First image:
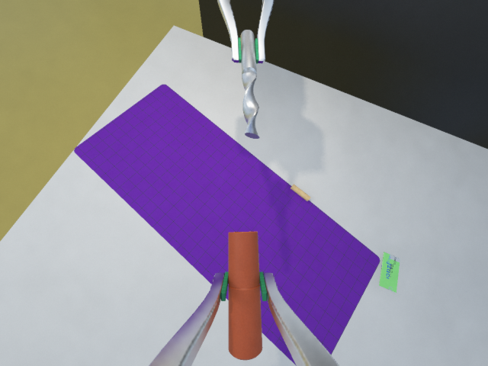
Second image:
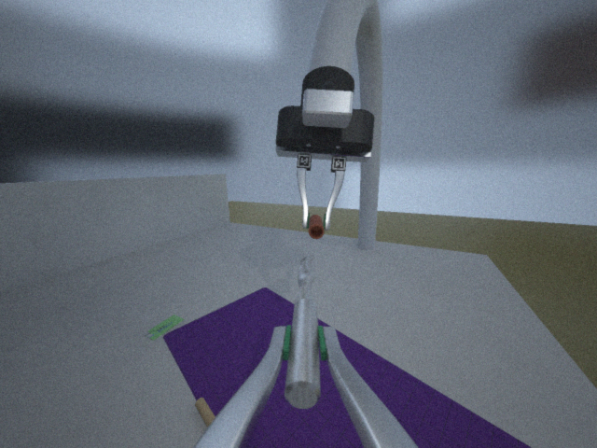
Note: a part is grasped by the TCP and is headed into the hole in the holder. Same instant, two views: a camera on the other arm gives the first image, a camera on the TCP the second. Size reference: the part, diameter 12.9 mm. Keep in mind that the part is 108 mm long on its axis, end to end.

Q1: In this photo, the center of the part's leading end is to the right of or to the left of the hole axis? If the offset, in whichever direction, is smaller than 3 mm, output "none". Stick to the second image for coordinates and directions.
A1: Left
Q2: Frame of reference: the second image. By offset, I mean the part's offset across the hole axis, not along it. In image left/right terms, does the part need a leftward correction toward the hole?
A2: No
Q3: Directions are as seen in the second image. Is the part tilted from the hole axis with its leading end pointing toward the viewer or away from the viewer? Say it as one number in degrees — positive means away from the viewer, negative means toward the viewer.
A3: -4
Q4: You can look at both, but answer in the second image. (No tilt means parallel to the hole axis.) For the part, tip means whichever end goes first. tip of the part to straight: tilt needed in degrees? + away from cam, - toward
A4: +4°
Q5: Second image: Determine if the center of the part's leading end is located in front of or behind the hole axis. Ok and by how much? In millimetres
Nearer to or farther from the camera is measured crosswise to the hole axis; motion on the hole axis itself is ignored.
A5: Behind, 5 mm
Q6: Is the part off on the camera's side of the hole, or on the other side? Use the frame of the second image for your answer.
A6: the other side
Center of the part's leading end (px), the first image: (252,135)
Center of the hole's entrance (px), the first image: (243,231)
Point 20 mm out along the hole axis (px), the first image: (242,199)
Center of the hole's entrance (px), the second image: (316,231)
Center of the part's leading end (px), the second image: (307,259)
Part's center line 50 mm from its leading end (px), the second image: (306,296)
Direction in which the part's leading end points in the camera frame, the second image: [0.06, -0.29, 0.95]
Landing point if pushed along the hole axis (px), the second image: (308,236)
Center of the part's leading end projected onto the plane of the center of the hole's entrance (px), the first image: (256,231)
